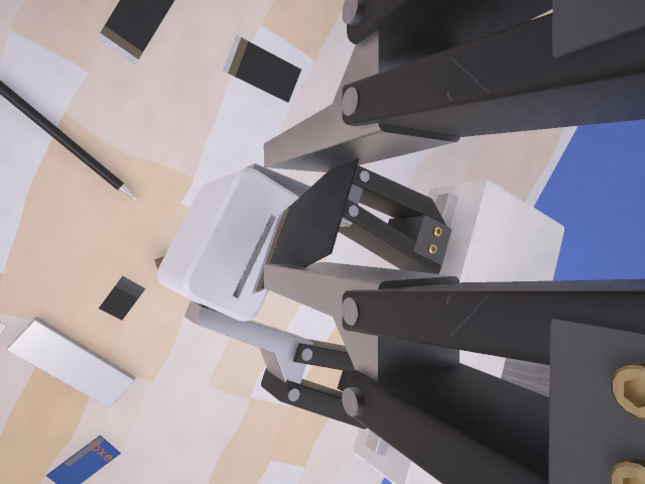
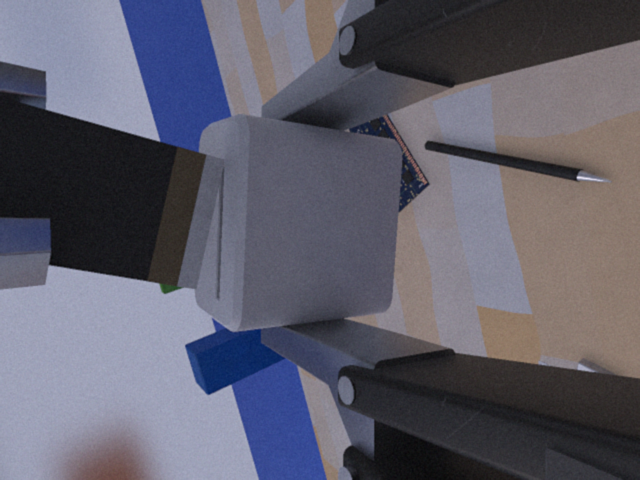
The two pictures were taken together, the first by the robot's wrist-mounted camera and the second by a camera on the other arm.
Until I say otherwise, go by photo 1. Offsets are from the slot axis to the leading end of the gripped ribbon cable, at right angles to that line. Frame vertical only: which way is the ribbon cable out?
Toward the top
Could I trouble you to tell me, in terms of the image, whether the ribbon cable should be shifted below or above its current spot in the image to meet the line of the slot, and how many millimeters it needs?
Below, 1 mm
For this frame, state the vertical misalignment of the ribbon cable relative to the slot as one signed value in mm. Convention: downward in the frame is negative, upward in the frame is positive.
+1 mm
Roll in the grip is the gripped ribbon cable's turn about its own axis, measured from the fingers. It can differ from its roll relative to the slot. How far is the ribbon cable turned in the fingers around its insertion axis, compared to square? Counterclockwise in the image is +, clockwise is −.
-24°
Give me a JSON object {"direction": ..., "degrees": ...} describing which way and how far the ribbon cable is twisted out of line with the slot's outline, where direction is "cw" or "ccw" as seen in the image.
{"direction": "ccw", "degrees": 2}
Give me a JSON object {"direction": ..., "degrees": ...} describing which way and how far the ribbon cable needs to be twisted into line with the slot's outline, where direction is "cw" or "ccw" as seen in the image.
{"direction": "cw", "degrees": 2}
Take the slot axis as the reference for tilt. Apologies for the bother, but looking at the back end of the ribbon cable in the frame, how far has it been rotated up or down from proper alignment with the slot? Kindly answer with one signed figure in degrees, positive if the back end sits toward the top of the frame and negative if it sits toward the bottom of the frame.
+14°
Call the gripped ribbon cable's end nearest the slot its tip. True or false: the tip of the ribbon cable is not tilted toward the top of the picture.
True
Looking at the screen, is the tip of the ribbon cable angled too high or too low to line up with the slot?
Too low
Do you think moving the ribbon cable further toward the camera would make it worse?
No
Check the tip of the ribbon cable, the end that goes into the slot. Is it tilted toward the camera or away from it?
Away from it
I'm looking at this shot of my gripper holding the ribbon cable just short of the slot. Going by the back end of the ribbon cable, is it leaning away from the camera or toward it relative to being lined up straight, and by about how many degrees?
Toward the camera, 7°
